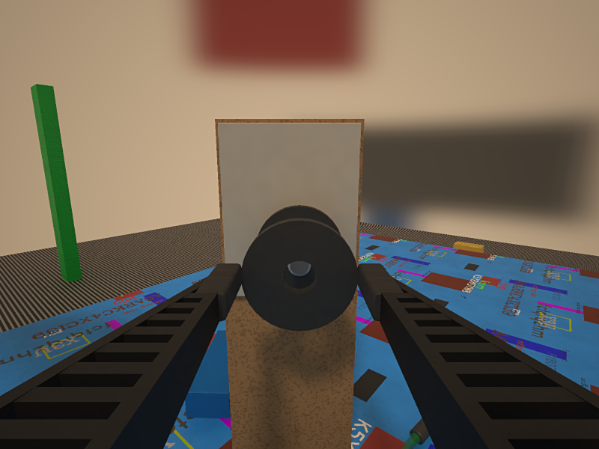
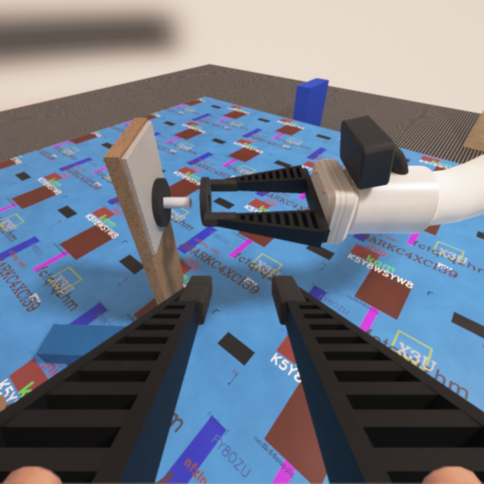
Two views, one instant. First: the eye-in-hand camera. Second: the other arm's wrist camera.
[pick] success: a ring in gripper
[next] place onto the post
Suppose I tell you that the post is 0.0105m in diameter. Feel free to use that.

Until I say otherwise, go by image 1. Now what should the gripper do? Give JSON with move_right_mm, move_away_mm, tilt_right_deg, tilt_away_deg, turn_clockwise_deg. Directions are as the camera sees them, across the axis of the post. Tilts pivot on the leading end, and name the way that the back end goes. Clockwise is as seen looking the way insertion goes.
{"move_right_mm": 0.0, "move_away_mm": 1.1, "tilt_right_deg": 0, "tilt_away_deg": 0, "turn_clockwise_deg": 0}
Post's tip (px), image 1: (299, 265)
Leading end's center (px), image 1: (299, 272)
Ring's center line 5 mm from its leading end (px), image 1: (299, 277)
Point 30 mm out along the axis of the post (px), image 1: (299, 293)
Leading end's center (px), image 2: (203, 201)
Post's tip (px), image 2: (191, 202)
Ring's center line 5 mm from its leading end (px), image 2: (208, 201)
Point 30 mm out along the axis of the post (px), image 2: (222, 202)
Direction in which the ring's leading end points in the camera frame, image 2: [-1.00, 0.00, 0.00]
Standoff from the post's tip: 12 mm
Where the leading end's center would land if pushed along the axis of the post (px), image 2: (190, 201)
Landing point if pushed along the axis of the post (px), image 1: (299, 263)
